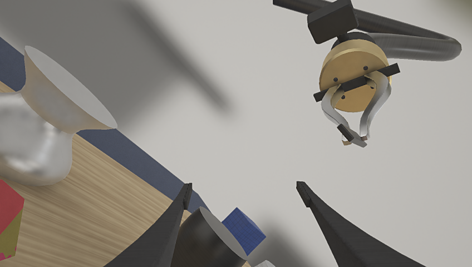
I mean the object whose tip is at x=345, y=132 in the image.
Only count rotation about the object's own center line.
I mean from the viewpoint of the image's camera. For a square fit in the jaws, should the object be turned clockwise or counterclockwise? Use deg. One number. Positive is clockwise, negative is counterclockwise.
24
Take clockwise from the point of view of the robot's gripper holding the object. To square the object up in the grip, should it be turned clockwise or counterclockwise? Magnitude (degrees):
24 deg counterclockwise
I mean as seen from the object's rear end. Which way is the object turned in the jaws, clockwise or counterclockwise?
Clockwise
